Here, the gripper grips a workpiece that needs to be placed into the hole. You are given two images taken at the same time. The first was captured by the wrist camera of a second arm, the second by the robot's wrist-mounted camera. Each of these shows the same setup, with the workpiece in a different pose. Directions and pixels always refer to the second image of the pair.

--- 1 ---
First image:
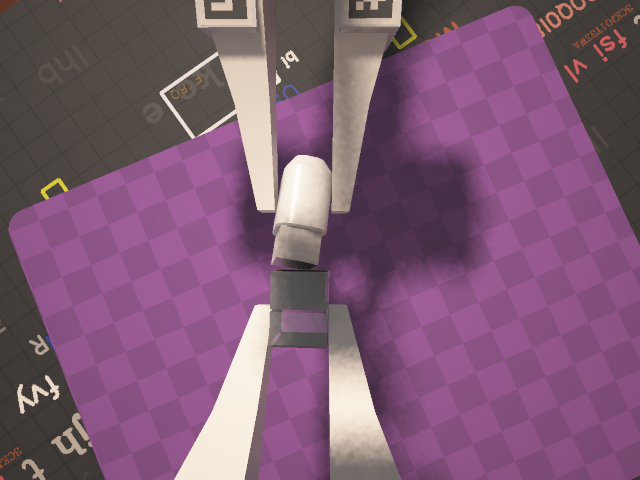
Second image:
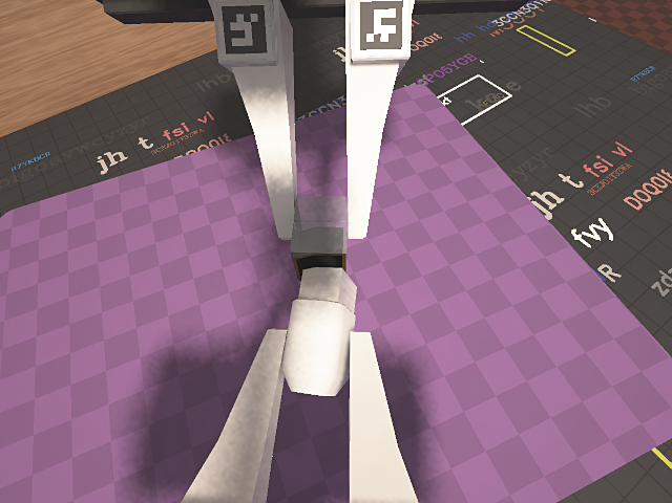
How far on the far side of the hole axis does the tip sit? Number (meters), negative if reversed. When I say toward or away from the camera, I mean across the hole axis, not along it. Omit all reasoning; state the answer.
+0.0006
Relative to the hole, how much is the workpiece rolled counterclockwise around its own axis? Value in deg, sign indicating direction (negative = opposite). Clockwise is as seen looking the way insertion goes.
+14
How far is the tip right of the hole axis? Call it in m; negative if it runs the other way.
+0.0035
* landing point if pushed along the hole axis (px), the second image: [330, 271]

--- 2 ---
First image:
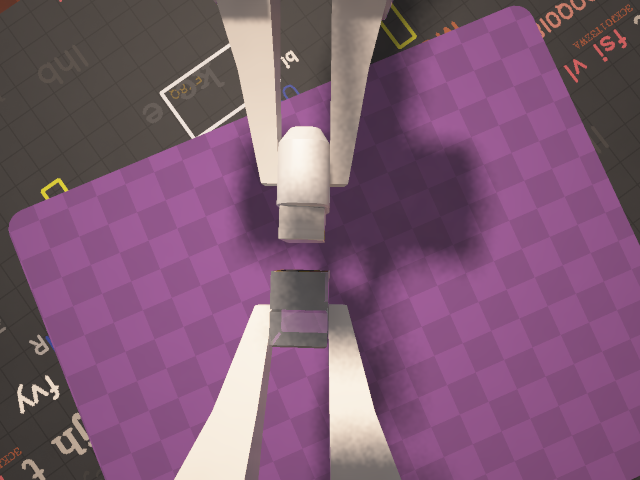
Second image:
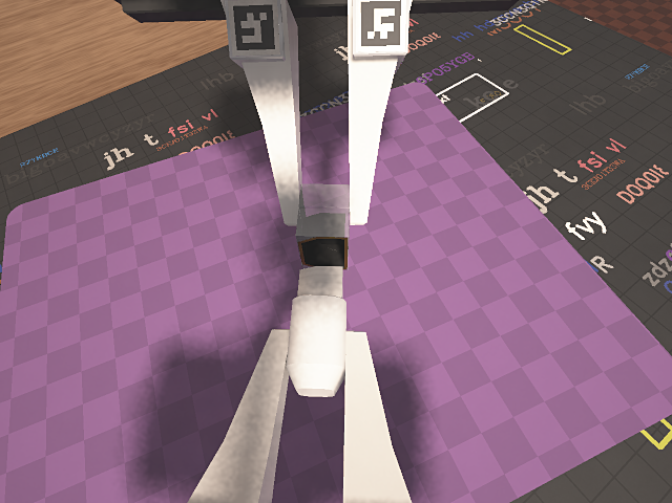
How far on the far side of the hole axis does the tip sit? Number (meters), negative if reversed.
0.0000
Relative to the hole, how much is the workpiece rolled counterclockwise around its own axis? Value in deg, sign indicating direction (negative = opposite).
0
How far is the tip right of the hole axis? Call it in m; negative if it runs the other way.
0.0000
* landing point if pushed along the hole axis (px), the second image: [323, 254]
